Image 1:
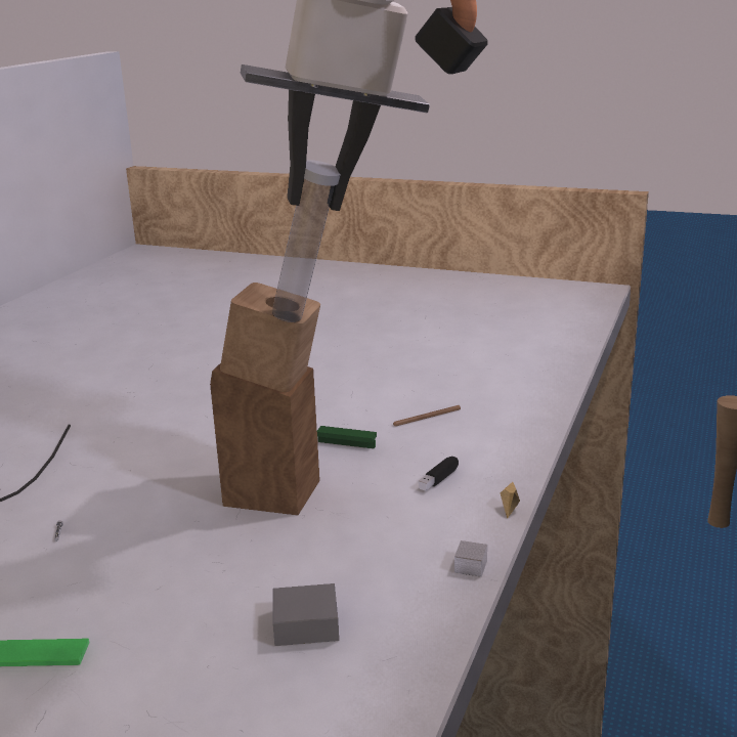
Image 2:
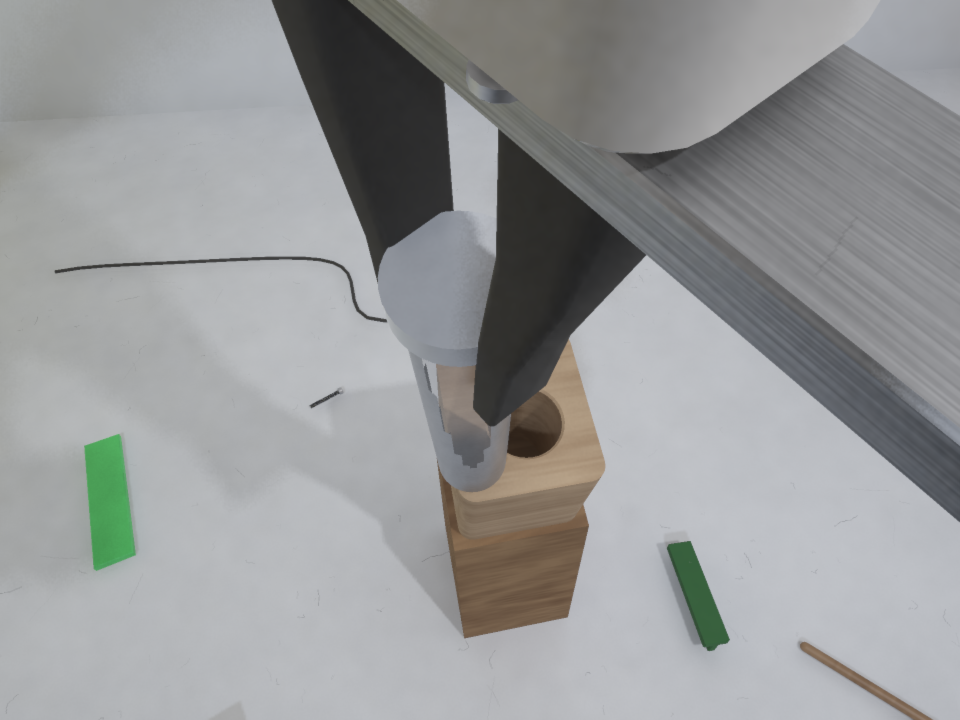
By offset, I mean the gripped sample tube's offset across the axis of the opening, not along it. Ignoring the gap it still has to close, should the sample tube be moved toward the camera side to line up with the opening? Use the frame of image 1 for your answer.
No
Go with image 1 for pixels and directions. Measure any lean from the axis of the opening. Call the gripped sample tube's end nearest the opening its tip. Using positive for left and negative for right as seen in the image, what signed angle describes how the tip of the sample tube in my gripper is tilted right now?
2.0°
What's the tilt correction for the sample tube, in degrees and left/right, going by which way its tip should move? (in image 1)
2.0° right
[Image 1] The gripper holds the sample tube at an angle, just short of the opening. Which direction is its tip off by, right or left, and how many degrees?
Left, 2.0 degrees
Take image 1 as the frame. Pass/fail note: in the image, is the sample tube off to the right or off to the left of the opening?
Off to the right
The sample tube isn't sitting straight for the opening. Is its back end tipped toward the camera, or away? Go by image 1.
Toward
